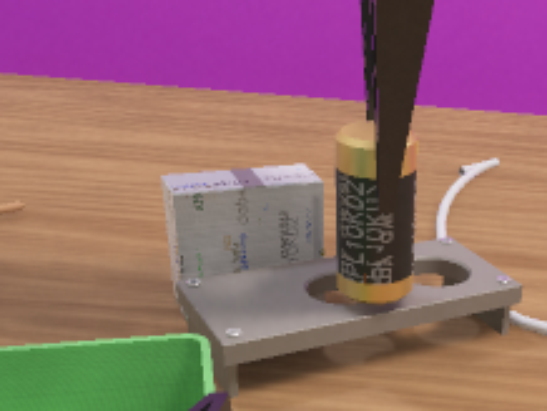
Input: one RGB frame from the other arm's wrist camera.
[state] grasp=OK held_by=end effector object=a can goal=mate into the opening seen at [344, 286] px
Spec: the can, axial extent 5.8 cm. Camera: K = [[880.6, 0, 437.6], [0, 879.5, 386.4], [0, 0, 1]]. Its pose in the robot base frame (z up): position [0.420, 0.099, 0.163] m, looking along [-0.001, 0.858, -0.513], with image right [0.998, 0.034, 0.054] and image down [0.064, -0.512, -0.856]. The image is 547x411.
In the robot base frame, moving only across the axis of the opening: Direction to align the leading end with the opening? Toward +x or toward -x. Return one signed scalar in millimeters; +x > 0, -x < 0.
-12.4

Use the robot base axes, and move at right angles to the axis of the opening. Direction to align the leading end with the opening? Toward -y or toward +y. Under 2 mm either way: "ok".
+y

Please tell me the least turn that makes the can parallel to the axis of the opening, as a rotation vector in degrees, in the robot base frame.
[-1, 1, 0]

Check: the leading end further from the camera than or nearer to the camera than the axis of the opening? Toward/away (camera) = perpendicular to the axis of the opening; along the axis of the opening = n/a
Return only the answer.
Nearer

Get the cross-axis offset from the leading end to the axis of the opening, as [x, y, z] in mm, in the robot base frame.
[-12.4, 9.8, 0.0]

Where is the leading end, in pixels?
(375, 289)

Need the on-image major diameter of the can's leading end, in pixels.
64 px

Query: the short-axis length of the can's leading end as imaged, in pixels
28 px

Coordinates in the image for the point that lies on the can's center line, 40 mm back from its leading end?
(375, 183)

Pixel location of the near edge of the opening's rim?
(343, 303)

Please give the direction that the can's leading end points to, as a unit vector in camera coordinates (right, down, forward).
[-0.04, 0.85, 0.53]

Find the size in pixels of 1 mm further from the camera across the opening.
1.1

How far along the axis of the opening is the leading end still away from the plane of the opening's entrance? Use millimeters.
4.1 mm

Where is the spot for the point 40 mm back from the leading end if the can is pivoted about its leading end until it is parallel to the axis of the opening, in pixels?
(377, 182)

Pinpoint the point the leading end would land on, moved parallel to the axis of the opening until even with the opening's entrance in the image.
(375, 300)
